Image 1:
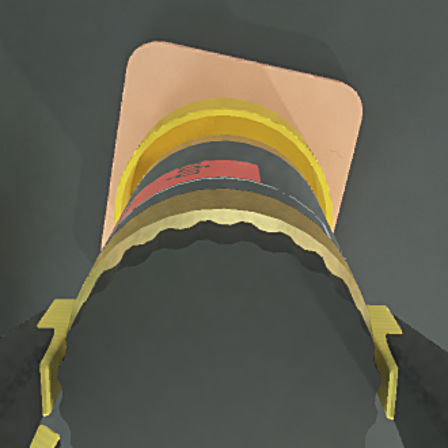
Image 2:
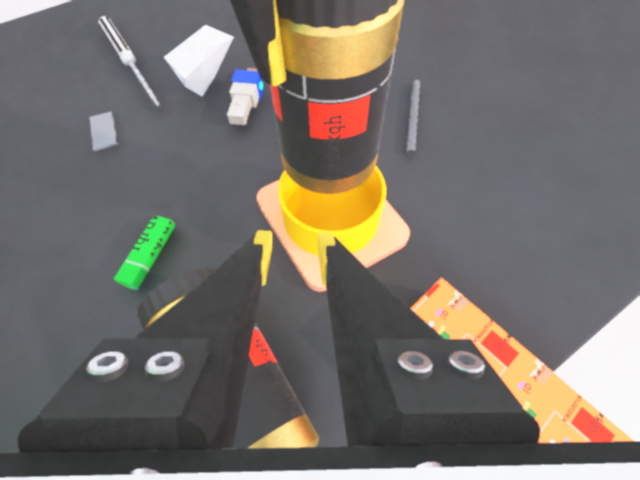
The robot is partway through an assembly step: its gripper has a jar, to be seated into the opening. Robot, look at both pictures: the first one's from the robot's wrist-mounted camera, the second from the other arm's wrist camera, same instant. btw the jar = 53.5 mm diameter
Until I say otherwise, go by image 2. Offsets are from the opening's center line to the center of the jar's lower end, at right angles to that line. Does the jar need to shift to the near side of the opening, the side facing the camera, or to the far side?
near
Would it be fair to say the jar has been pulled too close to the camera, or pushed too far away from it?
pushed
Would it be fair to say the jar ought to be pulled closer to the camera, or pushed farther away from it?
pulled
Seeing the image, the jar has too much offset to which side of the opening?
The left
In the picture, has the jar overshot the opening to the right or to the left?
It has overshot to the left.
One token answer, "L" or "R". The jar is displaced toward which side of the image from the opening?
L
